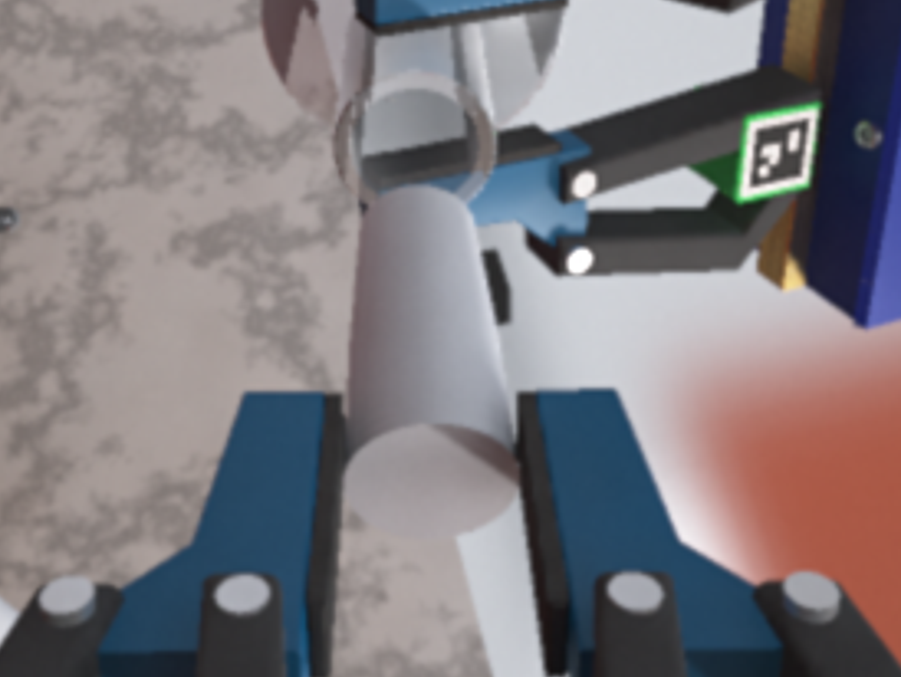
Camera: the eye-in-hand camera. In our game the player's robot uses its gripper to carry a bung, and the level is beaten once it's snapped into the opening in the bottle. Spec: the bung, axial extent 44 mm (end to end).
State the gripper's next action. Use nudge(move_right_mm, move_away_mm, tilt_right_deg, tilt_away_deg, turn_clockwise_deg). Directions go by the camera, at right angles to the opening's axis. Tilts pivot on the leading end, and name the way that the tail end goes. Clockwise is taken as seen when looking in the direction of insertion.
nudge(0.0, -5.9, -2, -11, 0)
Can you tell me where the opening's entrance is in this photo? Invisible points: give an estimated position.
(415, 148)
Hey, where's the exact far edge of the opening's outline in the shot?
(416, 205)
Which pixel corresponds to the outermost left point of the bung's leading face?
(359, 232)
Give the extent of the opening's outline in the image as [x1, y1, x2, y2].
[350, 89, 479, 205]
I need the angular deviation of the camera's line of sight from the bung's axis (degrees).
40
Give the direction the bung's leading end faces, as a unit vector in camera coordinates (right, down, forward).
[-0.03, -0.60, 0.80]
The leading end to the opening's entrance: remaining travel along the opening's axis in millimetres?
14.3 mm
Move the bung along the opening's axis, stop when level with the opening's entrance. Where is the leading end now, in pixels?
(415, 184)
